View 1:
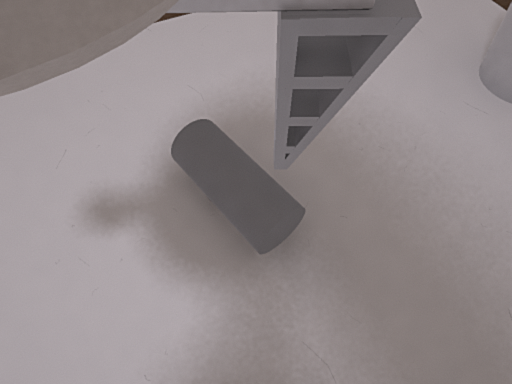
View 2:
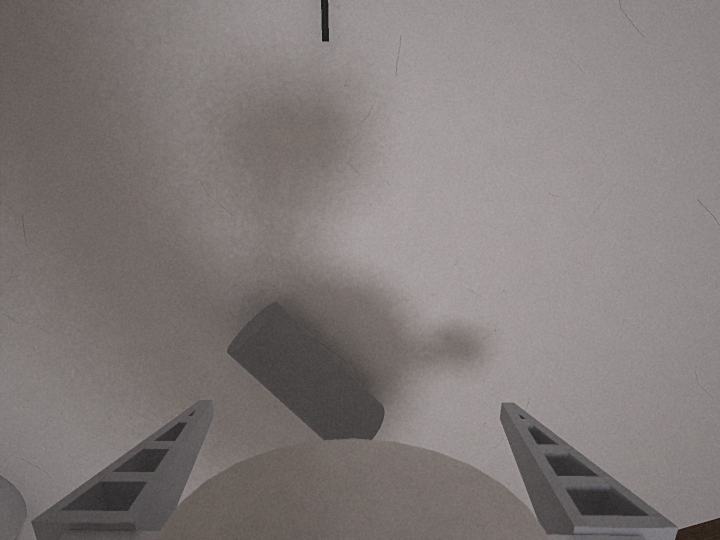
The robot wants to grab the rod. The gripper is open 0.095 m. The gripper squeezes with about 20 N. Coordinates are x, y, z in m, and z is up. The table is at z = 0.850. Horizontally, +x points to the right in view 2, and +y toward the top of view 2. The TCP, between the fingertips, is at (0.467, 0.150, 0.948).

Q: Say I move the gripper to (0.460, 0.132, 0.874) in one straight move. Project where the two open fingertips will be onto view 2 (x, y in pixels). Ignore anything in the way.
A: (248, 343) and (438, 345)

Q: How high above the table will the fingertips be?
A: 0.024 m

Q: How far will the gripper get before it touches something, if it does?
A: About 0.065 m
